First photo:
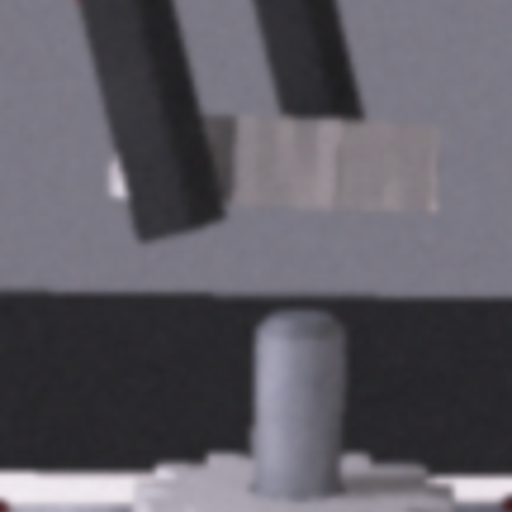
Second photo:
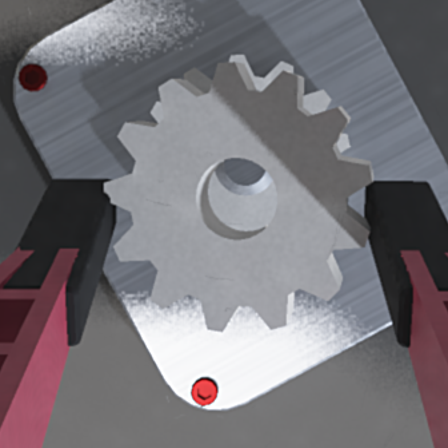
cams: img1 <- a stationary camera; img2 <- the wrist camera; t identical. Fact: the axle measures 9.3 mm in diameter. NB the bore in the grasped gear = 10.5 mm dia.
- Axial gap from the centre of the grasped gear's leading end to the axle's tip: 11.7 mm
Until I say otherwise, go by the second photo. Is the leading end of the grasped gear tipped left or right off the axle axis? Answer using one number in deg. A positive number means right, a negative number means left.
8
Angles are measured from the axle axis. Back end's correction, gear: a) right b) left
a
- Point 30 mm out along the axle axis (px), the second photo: [246, 172]
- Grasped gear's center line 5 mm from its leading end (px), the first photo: [277, 156]
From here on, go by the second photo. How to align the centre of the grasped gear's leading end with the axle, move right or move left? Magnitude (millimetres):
0.0 mm
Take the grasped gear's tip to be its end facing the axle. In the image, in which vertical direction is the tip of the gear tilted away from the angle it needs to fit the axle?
Up
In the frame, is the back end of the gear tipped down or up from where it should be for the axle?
down
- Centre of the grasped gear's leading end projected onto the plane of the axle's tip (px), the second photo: [245, 187]
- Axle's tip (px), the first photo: [301, 316]
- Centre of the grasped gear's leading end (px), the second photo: [246, 192]
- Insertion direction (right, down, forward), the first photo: [-0.04, 0.99, 0.12]
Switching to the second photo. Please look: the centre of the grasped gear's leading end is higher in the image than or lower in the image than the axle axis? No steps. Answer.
Lower
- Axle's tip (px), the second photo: [245, 164]
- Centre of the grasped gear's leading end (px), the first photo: [274, 203]
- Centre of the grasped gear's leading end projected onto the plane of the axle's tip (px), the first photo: [271, 313]
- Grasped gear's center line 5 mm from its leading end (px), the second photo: [240, 196]
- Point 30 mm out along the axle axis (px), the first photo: [310, 33]
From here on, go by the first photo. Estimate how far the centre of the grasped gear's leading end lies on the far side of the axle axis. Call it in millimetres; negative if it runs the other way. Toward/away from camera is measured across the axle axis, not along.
1.2
